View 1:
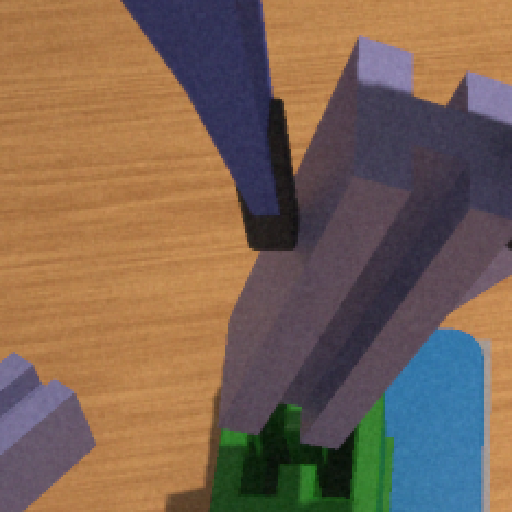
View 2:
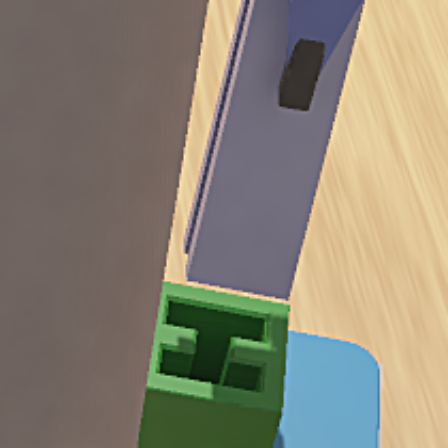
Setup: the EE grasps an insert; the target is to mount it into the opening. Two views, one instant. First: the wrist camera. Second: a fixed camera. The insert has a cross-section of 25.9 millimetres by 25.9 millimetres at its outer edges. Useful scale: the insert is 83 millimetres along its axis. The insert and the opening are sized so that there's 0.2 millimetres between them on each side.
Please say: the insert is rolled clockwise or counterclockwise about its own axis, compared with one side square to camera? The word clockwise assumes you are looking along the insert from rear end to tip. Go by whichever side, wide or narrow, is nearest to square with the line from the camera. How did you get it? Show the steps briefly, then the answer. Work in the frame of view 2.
Across its tip, its midline runs from (184, 260) to (284, 280)
Square to the camera, that would run from (185, 257) to (284, 282)
So it's rolled about 9° counterclockwise
So: Counterclockwise
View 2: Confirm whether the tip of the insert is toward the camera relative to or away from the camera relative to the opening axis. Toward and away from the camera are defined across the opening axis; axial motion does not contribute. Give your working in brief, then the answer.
View 2: tip at (234, 270), opening at (214, 343)
View 1: tip at (282, 384), opening at (299, 444)
Let g be the gap along the axis, d the offset away from view 2's camera, and s the offset to the right in view 2
s ≈ 0.3 mm
In view 2 it looks 18.8 mm out along the axis: 0.7 g + 0.72 d = 18.8
In view 1 it looks -1.0 mm across the axis (right is positive): 0.93 d - 0.37 s = -1.0
Solving: g = 27.8 mm, d = -1.0 mm
So: Toward
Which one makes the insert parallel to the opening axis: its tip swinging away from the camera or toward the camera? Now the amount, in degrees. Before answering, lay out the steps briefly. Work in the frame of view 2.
If it were straight, the insert would be seen about 46° from end-on
It's seen about 68° from end-on
Its rear end leans 68 - 46 = 22° away from the camera, so its tip points toward the camera
So: 22 degrees away
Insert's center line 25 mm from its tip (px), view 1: (318, 327)
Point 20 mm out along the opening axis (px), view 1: (291, 402)
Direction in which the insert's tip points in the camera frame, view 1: [-0.38, 0.39, 0.84]
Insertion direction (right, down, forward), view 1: [0.00, 0.47, 0.88]
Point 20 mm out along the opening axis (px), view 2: (228, 289)
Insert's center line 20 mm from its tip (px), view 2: (252, 197)
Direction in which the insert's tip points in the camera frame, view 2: [-0.23, 0.95, 0.23]
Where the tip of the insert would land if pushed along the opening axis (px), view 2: (214, 346)
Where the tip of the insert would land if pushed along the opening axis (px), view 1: (295, 445)
